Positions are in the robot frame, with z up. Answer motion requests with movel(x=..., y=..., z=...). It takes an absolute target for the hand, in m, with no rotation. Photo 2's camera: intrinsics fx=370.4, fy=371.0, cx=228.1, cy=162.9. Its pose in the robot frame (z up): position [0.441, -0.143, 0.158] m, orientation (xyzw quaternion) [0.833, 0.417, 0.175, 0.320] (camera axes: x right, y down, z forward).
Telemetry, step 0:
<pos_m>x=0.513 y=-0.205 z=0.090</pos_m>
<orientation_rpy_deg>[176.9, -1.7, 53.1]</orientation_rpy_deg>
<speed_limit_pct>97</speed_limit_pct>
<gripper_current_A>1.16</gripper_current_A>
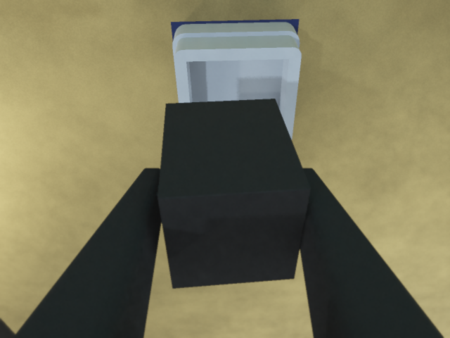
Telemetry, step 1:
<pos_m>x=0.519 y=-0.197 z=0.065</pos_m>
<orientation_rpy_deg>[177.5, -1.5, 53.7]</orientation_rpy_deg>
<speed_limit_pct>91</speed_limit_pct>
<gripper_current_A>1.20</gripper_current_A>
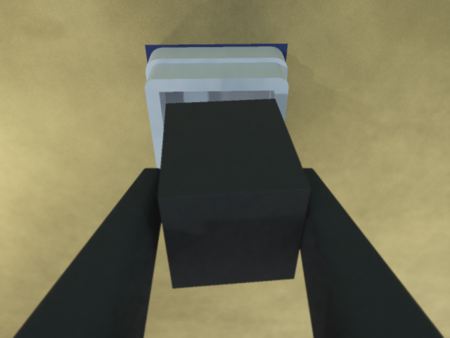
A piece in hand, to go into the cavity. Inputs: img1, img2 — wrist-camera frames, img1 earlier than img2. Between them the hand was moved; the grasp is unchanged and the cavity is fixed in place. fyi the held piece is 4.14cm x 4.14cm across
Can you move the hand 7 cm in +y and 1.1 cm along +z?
movel(x=0.519, y=-0.127, z=0.076)
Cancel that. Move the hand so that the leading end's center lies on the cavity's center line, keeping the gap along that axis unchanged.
movel(x=0.521, y=-0.200, z=0.065)
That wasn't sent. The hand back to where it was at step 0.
movel(x=0.513, y=-0.205, z=0.090)
